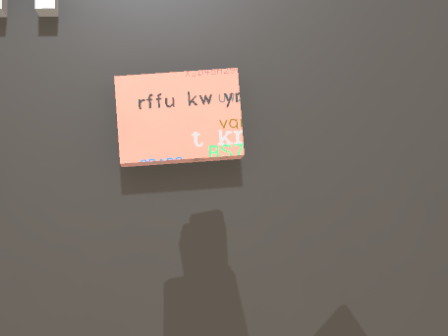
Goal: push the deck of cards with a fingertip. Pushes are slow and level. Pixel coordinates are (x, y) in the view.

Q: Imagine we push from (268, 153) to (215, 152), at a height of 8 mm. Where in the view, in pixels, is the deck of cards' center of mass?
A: (178, 118)

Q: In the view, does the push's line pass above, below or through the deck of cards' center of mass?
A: Below it

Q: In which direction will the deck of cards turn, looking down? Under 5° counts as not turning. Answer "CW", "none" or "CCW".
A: CW
